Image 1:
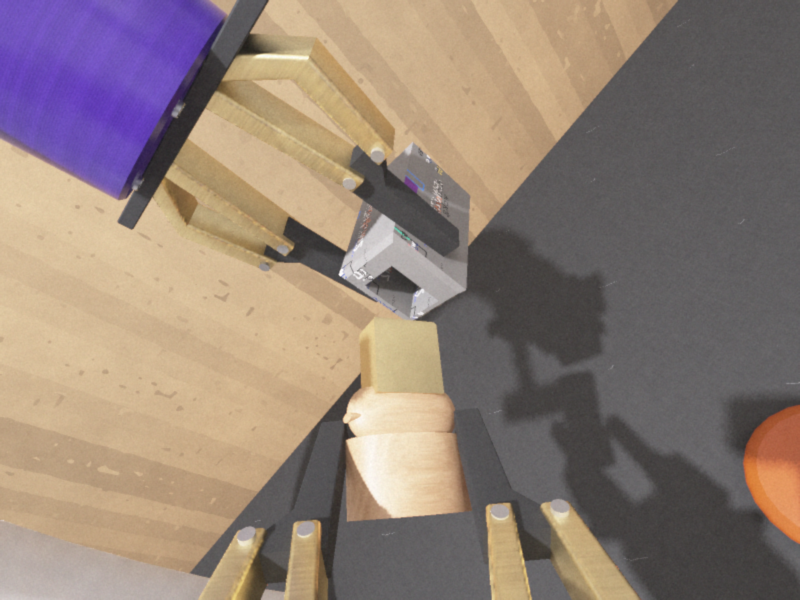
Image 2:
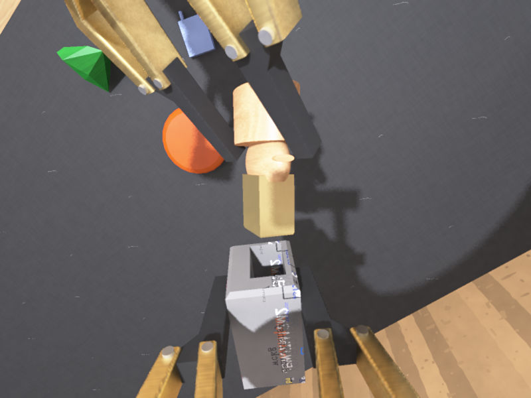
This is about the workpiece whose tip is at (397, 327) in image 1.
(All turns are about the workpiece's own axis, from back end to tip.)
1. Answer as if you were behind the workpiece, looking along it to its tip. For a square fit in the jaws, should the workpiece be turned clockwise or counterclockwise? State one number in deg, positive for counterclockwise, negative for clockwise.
+25.6
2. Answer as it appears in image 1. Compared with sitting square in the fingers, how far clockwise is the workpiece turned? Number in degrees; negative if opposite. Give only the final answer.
+25.6
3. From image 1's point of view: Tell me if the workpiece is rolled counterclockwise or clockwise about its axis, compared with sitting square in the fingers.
clockwise
